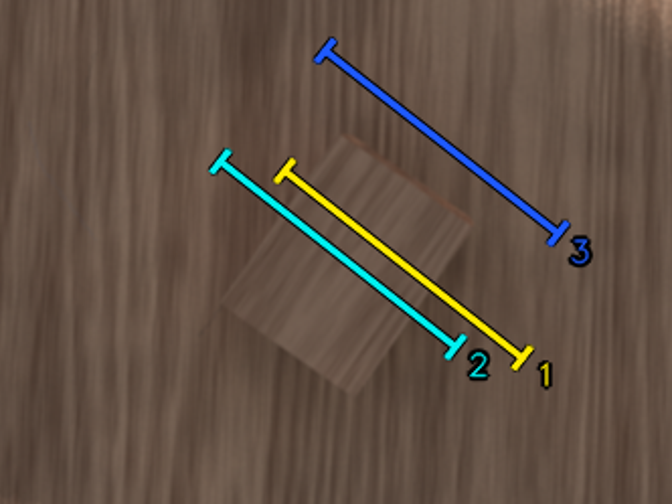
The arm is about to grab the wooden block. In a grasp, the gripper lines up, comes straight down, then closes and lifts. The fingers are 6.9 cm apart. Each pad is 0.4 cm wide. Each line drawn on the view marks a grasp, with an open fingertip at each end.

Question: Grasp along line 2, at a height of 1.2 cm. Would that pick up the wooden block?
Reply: Yes.
